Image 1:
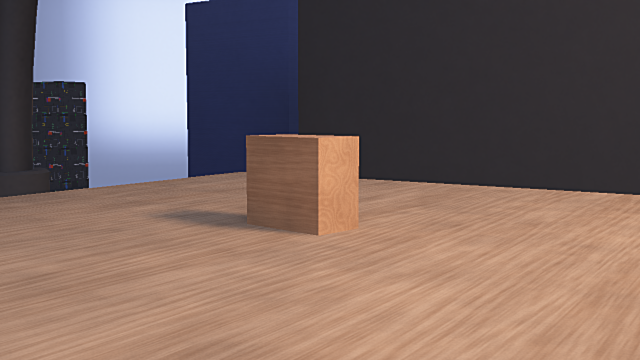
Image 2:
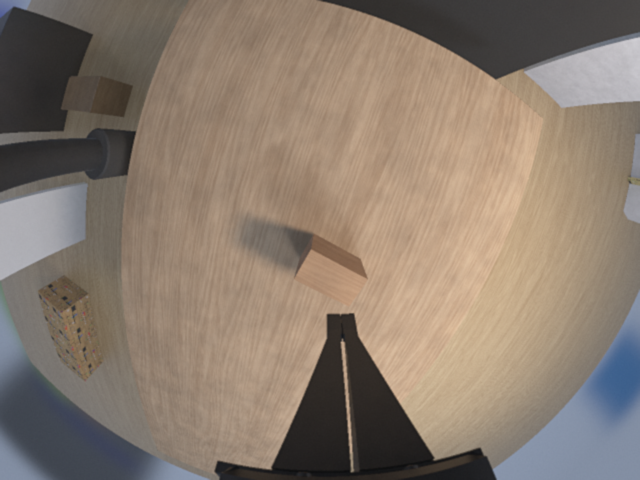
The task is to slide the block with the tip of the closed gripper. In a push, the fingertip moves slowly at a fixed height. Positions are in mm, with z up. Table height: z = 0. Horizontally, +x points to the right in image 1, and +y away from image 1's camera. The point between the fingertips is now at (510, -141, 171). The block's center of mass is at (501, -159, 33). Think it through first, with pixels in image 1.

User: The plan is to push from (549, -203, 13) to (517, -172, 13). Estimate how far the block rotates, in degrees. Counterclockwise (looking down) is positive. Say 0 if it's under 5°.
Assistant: Center of mass: (301, 181)
Path: (370, 218) to (323, 211)
Looking along the push, its line passes 1 mm right of the center of mass.
That leaves almost no lever to turn it.
Answer: 0
